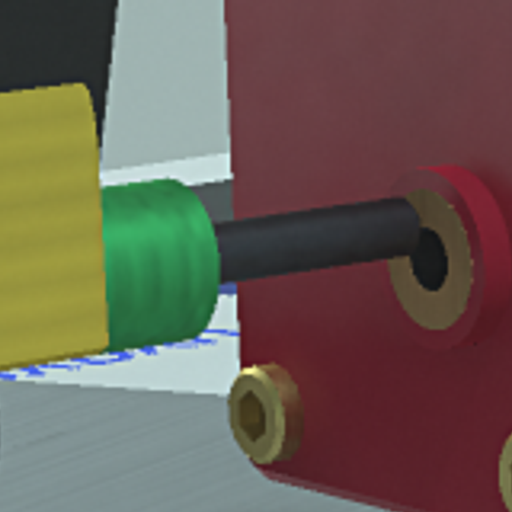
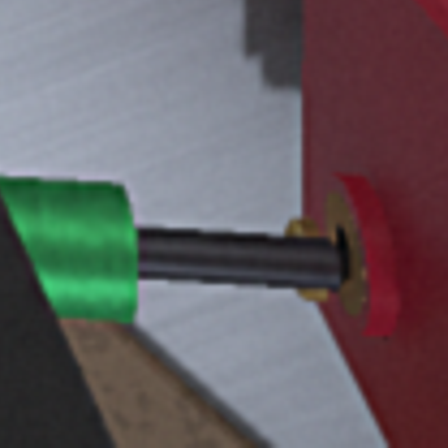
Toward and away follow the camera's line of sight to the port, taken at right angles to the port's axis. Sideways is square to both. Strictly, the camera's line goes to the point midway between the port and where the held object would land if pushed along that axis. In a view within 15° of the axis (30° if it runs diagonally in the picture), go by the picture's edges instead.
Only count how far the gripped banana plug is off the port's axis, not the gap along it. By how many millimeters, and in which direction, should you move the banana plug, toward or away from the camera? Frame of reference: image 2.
2 mm away from the camera
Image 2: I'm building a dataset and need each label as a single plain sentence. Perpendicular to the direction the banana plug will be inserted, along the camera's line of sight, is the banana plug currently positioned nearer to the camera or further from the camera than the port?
It is positioned nearer to the camera.
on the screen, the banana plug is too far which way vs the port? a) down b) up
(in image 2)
a
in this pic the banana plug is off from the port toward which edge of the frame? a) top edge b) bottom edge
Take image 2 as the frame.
b
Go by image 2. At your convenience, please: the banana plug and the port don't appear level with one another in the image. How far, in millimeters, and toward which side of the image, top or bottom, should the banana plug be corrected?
Toward the top, 1 mm
